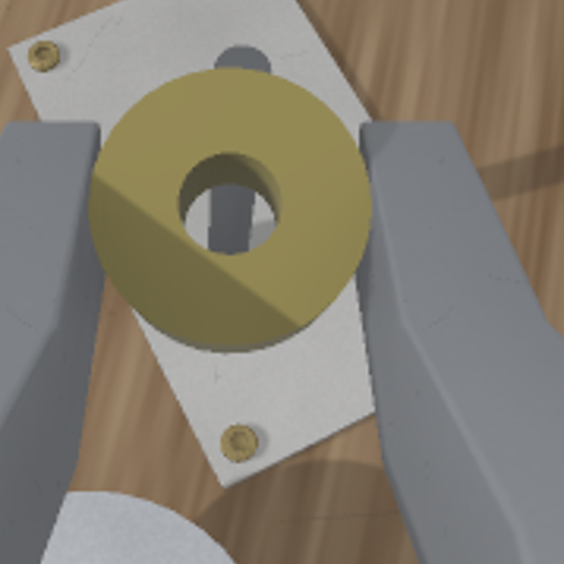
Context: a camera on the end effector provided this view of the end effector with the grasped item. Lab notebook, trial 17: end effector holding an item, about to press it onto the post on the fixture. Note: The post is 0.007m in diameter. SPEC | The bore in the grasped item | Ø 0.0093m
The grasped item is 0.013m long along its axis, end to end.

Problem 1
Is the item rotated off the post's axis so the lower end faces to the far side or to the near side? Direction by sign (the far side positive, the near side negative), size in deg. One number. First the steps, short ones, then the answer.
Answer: If it were straight, the item would be seen about 22° from end-on
It's seen about 10° from end-on
Its tail end leans 22 - 10 = 12° to the near side, so its lower end points to the far side
=> 12

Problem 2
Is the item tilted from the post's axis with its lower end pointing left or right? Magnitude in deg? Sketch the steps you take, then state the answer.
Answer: Lower end at (230,228)
10 mm back along its center line: (230,210)
If it were straight, that would be at (233,189)
The difference has a component of 1.5 px left
At about 10.78 px/mm, that's 1.5 / 10.78 = 0.1 mm
Its tail end leans asin(0.1 / 10) = 1° that way, so its lower end points right
=> right, 1 degree

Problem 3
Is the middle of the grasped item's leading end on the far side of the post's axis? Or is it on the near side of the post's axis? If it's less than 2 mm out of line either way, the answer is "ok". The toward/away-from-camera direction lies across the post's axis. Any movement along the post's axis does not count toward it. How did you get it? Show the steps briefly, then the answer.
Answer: Lower end at (230,228), post at (242,69)
Gap along the axis ≈ 10.6 mm
Pushed straight on, it lands at (227,263)
Its miss has a component of 194.6 px to the near side
Scale that way ≈ 7.83 px/mm
Offset = 194.6 / 7.83 = 24.9 mm
=> near side

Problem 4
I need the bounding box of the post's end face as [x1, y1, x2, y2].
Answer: [214, 45, 271, 95]

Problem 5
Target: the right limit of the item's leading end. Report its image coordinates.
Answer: (354,238)

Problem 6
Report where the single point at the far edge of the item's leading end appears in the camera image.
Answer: (239,109)

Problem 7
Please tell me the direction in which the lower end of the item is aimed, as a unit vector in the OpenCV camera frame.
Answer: [0.00, 0.23, 0.97]

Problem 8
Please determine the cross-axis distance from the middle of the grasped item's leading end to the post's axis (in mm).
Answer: 24.9 mm
